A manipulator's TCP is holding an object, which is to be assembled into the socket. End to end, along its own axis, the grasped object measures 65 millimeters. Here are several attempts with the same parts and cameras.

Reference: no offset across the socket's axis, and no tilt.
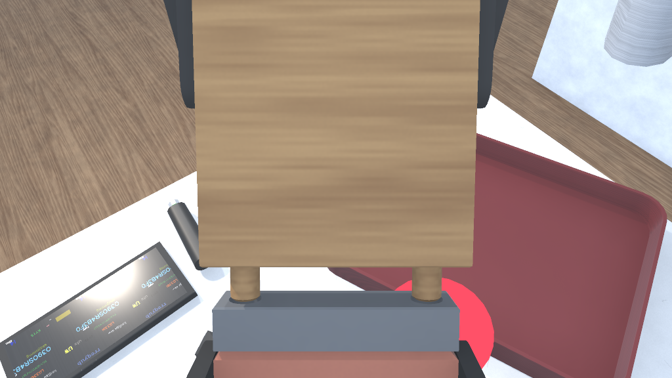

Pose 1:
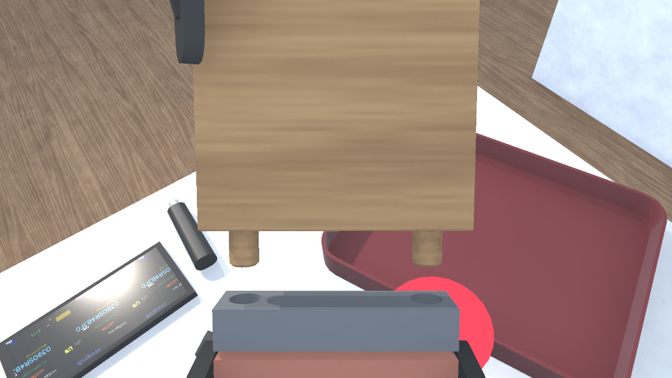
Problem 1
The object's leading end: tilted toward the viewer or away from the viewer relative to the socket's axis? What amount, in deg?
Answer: 0 degrees
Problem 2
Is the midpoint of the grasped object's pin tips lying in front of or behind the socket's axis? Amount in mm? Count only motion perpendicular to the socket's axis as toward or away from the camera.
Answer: 0.2 mm in front
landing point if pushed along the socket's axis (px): (335, 298)
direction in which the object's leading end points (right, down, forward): [0.00, 1.00, 0.10]

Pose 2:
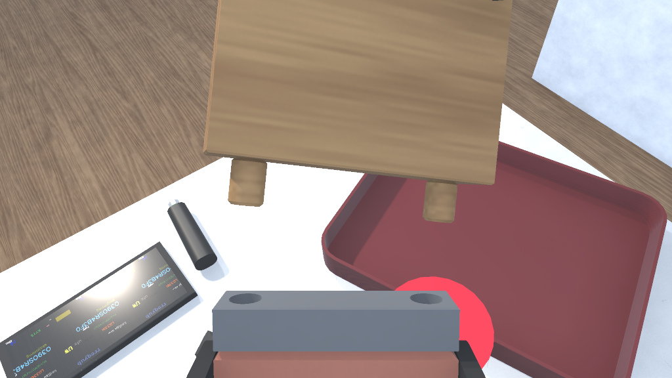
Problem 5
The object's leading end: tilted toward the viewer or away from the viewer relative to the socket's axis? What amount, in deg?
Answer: 6 degrees toward
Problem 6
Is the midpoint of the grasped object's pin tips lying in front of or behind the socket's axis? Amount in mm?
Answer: 10.3 mm in front
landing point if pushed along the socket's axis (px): (347, 315)
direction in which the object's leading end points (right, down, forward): [-0.10, 1.00, 0.00]

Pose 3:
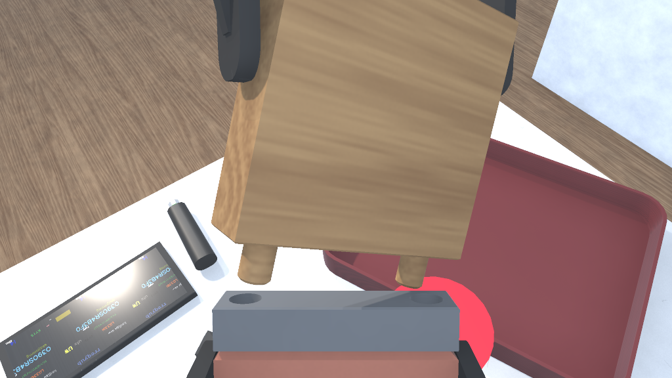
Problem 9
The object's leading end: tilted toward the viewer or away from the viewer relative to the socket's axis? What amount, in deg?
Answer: 1 degree toward
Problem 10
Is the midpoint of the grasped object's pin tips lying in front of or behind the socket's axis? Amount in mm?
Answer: 2.9 mm in front
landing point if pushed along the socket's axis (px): (339, 302)
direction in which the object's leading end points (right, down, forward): [-0.21, 0.97, 0.09]

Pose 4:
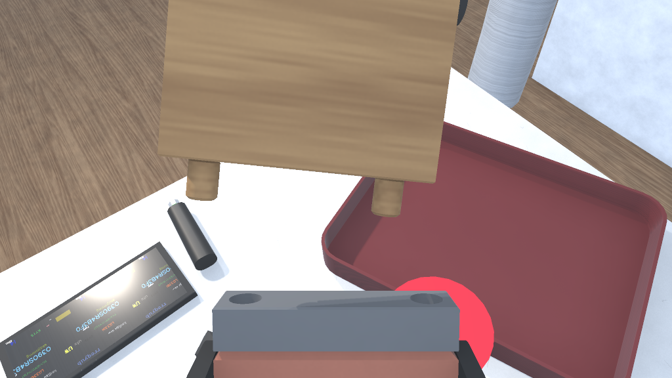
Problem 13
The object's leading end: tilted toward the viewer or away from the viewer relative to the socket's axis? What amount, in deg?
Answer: 1 degree away
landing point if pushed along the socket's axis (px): (296, 298)
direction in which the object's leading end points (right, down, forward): [-0.11, 0.99, 0.11]

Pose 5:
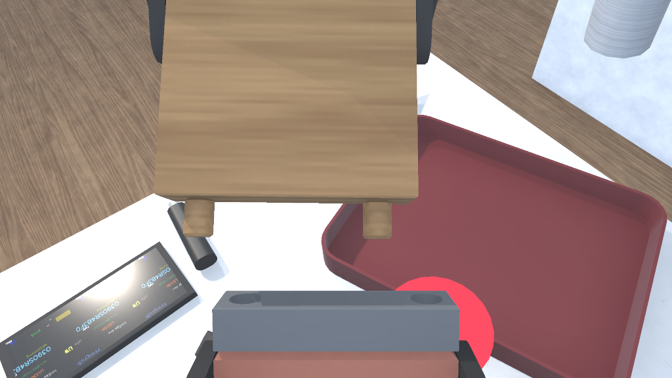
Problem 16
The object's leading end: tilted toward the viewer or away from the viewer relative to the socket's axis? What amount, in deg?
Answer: 14 degrees toward
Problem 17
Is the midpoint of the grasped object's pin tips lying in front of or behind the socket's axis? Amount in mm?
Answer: 2.9 mm behind
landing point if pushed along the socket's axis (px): (288, 295)
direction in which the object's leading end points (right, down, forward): [-0.01, 0.99, -0.14]

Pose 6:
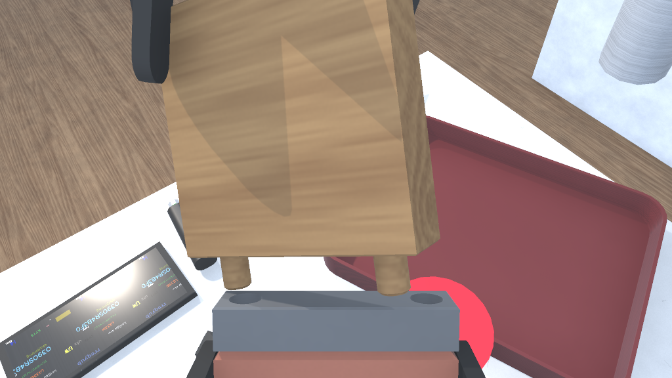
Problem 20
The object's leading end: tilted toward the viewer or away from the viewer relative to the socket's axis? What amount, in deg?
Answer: 2 degrees toward
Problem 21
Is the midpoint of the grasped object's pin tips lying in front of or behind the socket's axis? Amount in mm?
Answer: 2.9 mm in front
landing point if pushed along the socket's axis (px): (308, 303)
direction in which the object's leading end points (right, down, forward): [0.13, 0.99, 0.06]

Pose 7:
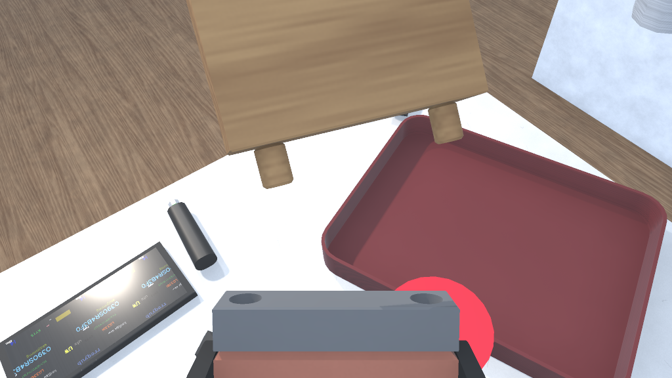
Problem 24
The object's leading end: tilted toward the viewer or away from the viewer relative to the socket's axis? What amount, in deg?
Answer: 0 degrees
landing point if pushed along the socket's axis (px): (367, 298)
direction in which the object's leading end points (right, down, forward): [0.24, 0.97, 0.08]
